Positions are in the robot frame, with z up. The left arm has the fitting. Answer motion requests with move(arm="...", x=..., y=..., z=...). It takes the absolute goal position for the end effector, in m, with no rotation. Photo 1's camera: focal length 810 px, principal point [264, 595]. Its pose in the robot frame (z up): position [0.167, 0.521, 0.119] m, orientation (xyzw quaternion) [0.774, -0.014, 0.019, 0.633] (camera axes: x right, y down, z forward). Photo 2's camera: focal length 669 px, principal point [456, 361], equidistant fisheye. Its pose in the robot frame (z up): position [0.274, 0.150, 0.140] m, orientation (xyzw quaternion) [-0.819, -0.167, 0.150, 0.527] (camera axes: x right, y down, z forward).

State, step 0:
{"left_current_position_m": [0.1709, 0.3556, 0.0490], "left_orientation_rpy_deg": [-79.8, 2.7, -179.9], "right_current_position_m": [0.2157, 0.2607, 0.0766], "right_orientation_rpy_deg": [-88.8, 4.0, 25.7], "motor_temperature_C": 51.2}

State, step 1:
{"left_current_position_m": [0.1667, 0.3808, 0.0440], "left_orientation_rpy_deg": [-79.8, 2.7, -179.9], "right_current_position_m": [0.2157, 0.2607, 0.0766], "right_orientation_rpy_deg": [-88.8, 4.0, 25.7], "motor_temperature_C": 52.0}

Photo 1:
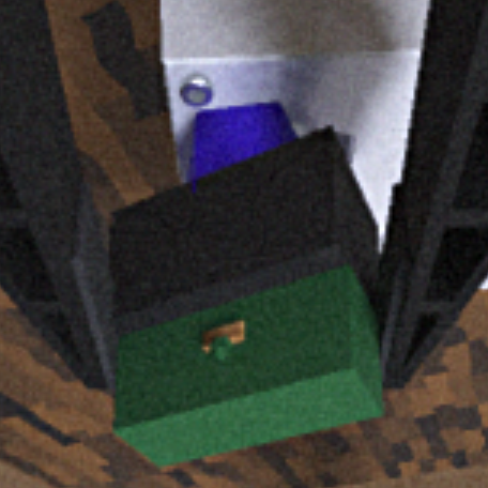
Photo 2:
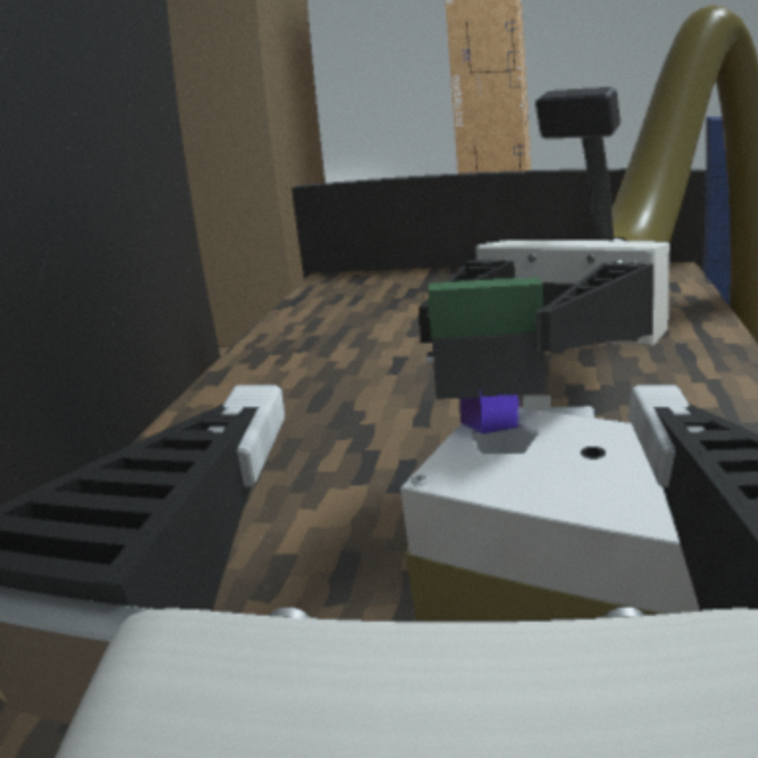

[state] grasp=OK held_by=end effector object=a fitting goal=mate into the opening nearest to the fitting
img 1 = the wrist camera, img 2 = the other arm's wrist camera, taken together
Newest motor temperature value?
52.0 C
